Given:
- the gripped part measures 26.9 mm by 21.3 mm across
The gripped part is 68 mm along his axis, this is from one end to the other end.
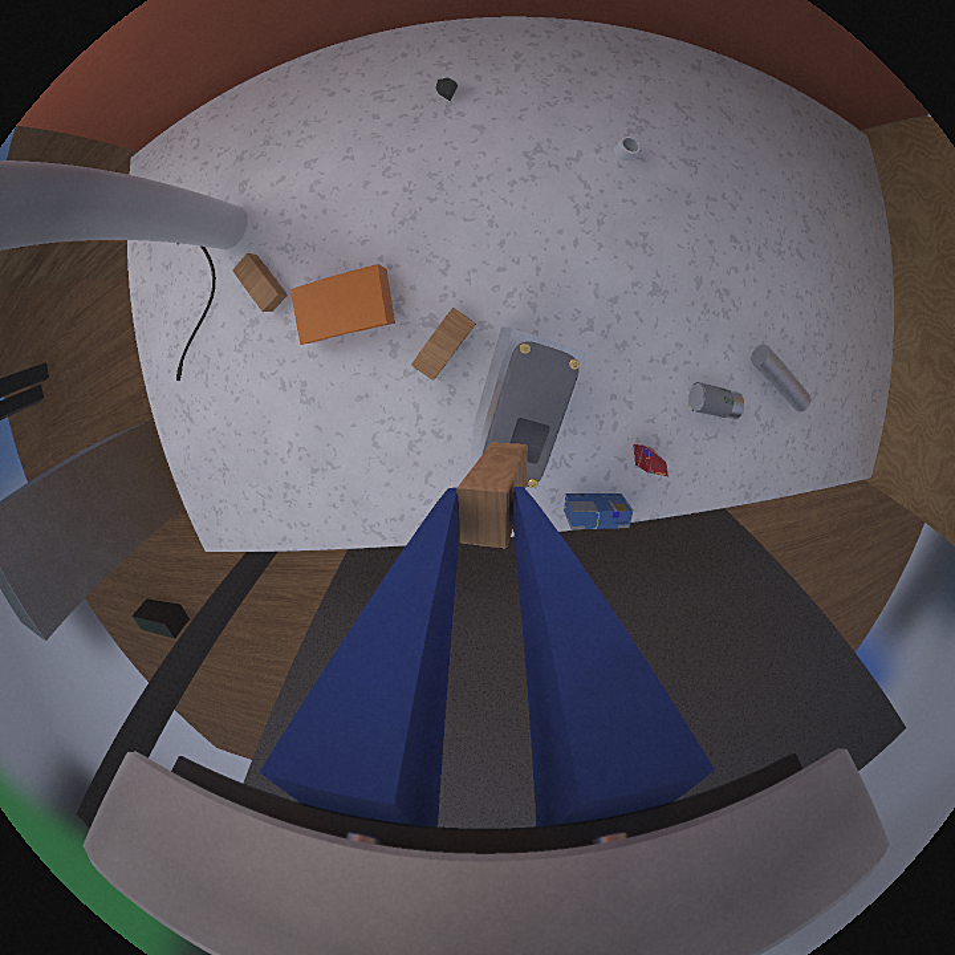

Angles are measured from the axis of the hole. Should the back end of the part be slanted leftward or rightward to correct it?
It should be slanted rightward.
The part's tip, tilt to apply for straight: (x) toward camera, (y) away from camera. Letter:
x
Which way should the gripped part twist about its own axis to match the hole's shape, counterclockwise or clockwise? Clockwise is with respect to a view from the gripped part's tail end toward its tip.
clockwise
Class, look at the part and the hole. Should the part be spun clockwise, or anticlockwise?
clockwise
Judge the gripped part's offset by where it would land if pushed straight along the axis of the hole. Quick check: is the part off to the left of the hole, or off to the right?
It's off to the left.
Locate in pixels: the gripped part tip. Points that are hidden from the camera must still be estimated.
(508, 465)
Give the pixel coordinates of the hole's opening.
(528, 441)
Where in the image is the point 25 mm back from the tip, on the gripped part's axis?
(501, 481)
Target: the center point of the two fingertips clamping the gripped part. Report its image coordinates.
(486, 505)
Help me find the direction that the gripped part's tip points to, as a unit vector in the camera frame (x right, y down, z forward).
[0.24, -0.35, 0.91]
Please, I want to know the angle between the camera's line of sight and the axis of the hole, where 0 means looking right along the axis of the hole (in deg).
20 degrees
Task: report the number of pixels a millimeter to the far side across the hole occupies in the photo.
1.4
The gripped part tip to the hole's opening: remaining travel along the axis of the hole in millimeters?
Unclear from this far: roughly 29 to 54 mm. A closer look would settle it.
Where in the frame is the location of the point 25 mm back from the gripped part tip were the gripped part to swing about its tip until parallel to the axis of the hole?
(512, 484)
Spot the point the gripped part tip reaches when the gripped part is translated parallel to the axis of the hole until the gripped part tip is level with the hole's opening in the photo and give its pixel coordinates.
(505, 446)
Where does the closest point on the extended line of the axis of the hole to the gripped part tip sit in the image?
(534, 459)
